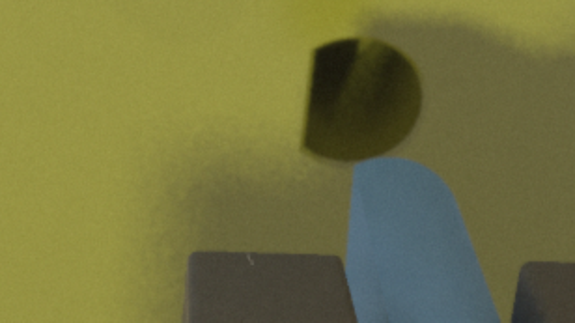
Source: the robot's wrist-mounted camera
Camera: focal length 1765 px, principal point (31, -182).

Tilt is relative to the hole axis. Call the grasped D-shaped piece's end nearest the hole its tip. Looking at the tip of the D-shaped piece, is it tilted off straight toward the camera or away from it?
Away
